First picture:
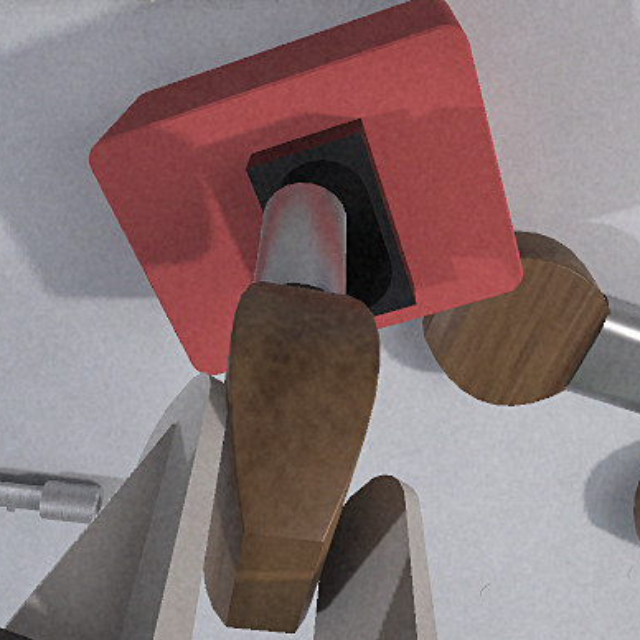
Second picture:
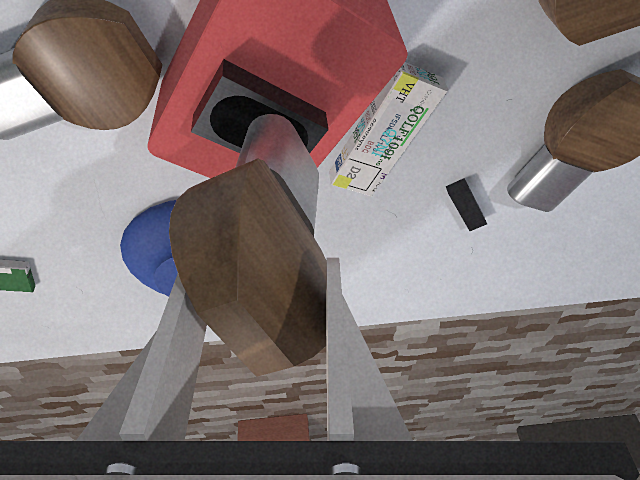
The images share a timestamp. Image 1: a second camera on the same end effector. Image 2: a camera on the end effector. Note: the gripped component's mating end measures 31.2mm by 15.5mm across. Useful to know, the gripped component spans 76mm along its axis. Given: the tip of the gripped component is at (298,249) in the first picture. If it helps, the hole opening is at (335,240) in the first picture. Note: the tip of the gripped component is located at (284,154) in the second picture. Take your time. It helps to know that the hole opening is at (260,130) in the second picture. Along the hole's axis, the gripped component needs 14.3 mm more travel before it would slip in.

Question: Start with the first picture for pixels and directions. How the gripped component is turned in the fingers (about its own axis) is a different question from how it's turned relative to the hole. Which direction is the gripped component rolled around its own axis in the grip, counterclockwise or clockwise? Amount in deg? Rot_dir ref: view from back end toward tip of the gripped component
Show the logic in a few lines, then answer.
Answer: Across its tip, its midline runs from (261,242) to (336,255)
Square in the fingers, that would run from (267,229) to (329,268)
So it's rolled about 26° counterclockwise
Answer: 26 degrees counterclockwise

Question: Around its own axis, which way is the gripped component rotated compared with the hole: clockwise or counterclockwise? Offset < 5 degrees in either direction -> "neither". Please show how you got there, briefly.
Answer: Across its tip, its midline runs from (261,242) to (336,255)
Matched to the hole, that would run from (263,258) to (334,239)
So it's rolled about 30° clockwise
Answer: Clockwise

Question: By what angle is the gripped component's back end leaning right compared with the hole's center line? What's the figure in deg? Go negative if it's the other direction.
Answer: 2

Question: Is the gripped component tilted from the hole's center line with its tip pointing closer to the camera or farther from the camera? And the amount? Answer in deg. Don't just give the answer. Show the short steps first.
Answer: Tip at (298,249)
50 mm back along its center line: (283,440)
If it were straight, that would be at (277,388)
The difference has a component of 55.6 px farther from the camera
At about 5.5 px/mm, that's 55.6 / 5.5 = 10.1 mm
Its back end leans asin(10.1 / 50) = 12° that way, so its tip points closer to the camera
Answer: 12 degrees closer

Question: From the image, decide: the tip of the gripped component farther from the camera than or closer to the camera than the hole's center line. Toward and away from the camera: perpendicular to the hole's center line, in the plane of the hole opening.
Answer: Closer

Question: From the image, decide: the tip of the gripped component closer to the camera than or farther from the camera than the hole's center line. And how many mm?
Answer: 3.2 mm closer
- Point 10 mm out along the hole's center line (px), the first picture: (334,259)
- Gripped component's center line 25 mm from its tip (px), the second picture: (275,199)
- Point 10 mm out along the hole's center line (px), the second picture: (260,149)
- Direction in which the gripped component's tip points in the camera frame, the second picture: [0.05, -0.64, 0.76]
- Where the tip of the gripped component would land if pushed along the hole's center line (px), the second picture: (283,127)
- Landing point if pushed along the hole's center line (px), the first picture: (303,221)
